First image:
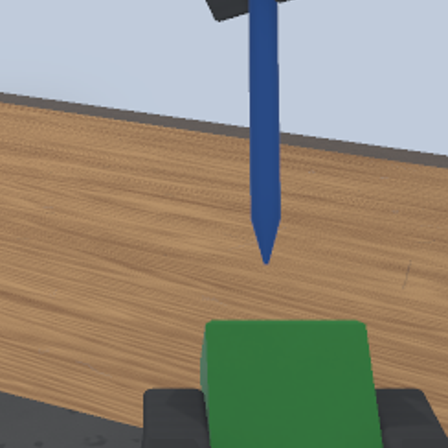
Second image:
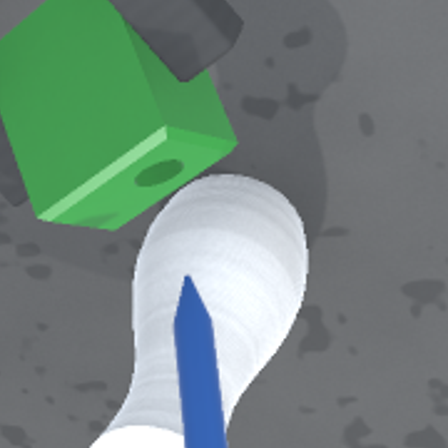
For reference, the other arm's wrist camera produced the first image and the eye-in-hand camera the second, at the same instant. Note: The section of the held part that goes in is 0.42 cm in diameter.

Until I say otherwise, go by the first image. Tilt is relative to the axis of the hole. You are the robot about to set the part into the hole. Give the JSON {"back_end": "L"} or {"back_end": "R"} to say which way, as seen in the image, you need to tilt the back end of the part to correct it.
{"back_end": "L"}

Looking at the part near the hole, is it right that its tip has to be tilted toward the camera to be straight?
Yes

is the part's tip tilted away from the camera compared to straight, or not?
yes

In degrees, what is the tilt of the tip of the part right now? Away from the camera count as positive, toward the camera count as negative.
+21.5°

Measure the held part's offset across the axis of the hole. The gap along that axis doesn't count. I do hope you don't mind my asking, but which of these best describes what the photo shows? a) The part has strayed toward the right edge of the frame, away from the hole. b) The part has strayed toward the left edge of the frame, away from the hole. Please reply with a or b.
a

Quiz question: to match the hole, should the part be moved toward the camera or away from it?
Toward it
